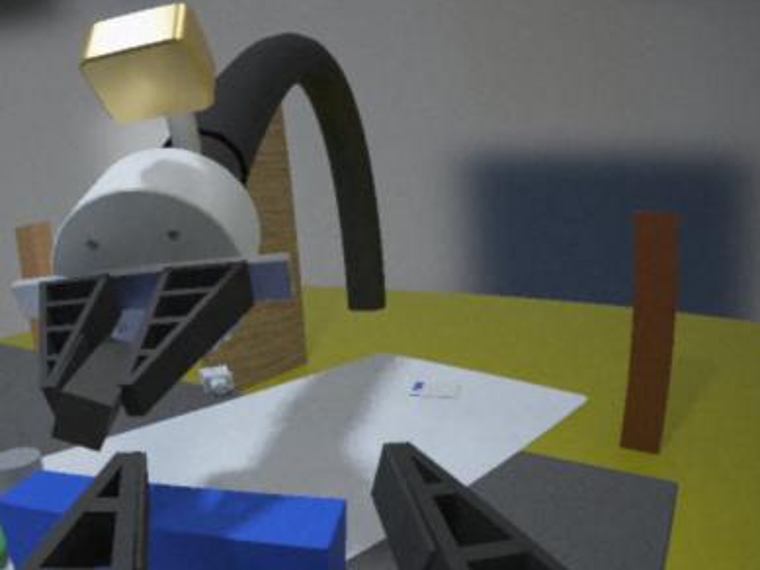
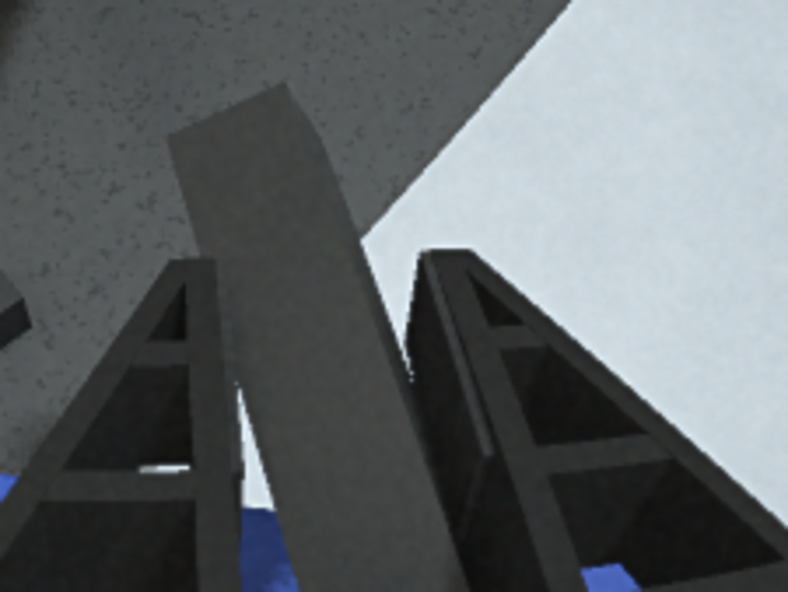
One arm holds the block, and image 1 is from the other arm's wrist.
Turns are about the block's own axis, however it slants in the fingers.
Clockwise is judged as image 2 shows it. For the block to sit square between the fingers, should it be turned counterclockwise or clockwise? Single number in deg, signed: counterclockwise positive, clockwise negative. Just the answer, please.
-24
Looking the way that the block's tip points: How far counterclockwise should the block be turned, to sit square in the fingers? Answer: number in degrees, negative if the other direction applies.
-24
